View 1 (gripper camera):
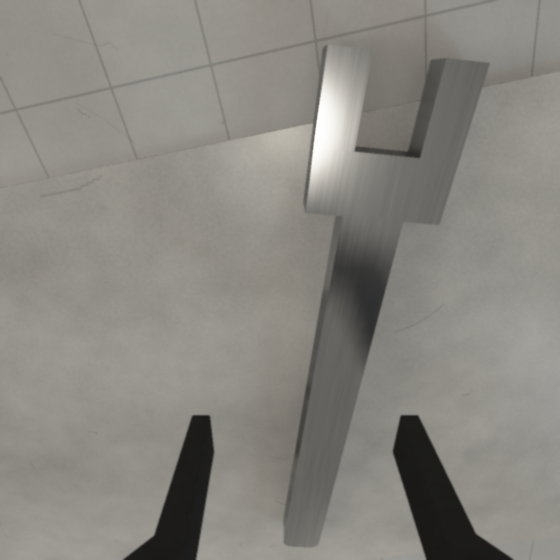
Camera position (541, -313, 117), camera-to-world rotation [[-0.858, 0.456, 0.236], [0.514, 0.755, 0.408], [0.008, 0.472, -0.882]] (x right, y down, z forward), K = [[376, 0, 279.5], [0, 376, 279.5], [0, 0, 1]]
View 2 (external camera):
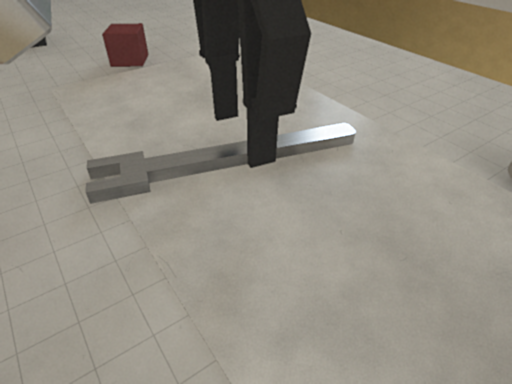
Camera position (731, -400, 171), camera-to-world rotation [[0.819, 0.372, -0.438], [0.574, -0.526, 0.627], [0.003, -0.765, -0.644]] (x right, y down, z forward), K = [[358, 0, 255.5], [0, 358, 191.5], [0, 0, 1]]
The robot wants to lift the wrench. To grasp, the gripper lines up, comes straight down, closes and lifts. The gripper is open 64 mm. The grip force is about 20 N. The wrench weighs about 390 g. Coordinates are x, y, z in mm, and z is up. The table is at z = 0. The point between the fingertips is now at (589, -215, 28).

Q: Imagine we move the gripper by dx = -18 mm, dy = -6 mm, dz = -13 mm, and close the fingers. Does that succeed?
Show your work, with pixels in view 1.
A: Open fingertips: (248, 377) and (426, 377)
Their height above the table: 15 mm
Way in: clear.
Between the pads: nothing. They close 4 mm short of it.
Answer: No.
